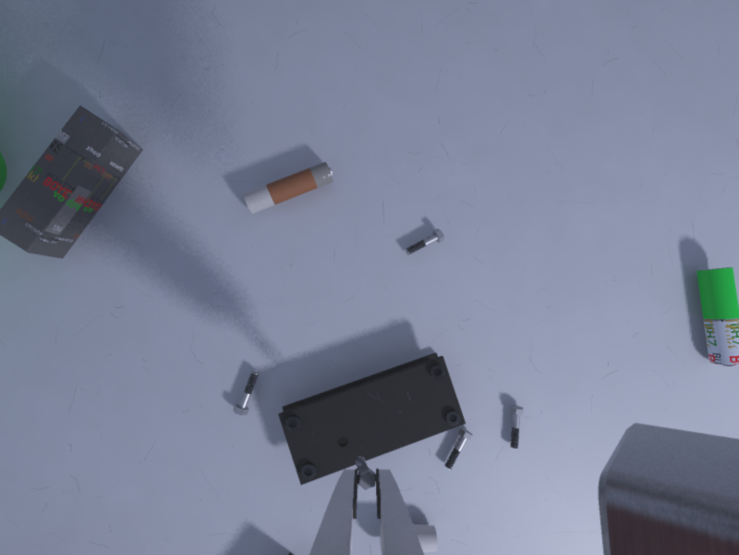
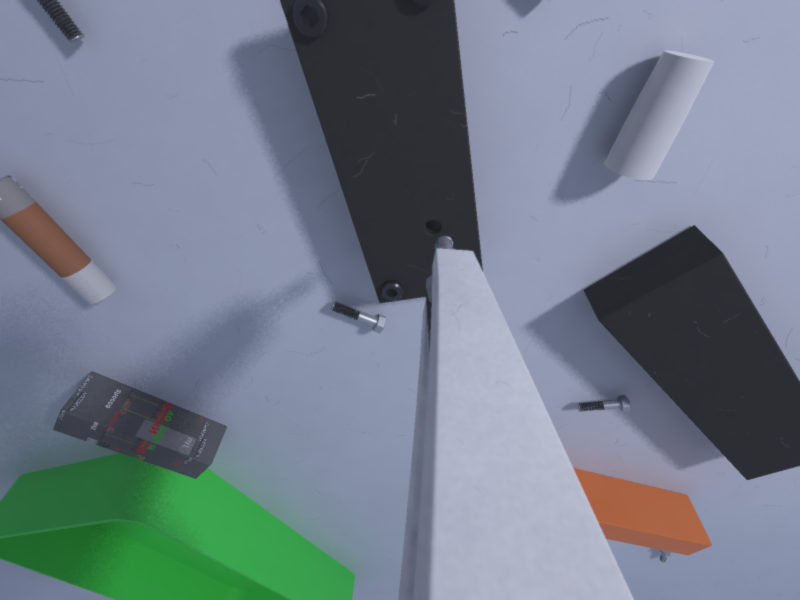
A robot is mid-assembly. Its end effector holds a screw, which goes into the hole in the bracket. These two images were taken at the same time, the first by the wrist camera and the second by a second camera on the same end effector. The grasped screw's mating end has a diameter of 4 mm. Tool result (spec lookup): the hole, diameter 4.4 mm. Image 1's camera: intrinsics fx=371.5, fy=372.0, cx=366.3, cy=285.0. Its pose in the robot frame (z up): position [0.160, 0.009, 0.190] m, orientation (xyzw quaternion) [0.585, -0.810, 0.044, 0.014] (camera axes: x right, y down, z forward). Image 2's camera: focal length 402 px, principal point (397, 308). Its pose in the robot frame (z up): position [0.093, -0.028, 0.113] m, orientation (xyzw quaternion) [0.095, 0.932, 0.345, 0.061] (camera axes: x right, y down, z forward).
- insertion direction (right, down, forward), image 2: [0.05, -0.65, 0.75]
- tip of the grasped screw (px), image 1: (359, 460)
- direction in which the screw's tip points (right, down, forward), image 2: [0.10, -0.59, 0.80]
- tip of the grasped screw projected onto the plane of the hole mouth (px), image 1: (357, 443)
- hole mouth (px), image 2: (432, 227)
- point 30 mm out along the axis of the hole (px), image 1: (343, 470)
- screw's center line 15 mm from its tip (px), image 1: (365, 474)

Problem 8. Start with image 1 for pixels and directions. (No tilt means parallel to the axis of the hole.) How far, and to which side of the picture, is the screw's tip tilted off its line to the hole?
5° to the left
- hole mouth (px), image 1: (342, 441)

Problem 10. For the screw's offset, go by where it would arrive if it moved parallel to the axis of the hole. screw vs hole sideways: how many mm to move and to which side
7 mm, left

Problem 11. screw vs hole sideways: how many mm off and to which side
7 mm, right
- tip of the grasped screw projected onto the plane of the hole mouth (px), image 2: (441, 205)

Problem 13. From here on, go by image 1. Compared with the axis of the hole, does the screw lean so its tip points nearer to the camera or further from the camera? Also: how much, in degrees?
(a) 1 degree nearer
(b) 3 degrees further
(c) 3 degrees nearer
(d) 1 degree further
b
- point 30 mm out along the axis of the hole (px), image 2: (435, 297)

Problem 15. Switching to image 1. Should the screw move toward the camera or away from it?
toward
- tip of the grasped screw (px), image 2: (444, 243)
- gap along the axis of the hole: 19 mm
